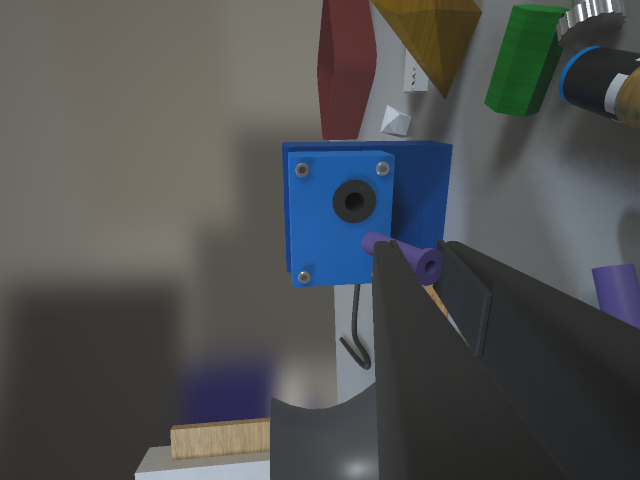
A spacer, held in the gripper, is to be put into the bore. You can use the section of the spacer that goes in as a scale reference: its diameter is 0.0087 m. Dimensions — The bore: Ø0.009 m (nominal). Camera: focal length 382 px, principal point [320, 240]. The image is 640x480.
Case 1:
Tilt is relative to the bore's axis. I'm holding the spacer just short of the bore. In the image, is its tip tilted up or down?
Down
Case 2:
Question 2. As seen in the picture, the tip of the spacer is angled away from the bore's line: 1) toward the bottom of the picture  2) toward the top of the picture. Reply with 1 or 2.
1
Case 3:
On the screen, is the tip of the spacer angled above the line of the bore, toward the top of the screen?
No
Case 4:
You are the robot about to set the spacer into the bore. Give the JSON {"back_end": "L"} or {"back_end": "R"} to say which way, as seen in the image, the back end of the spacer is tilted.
{"back_end": "R"}
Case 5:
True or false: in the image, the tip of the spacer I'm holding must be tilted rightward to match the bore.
True
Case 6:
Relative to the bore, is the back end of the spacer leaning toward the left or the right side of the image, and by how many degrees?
Toward the right side, 22 degrees
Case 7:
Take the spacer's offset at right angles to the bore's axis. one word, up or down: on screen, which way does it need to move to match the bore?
up
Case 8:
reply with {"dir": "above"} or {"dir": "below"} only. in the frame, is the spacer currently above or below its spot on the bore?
{"dir": "below"}
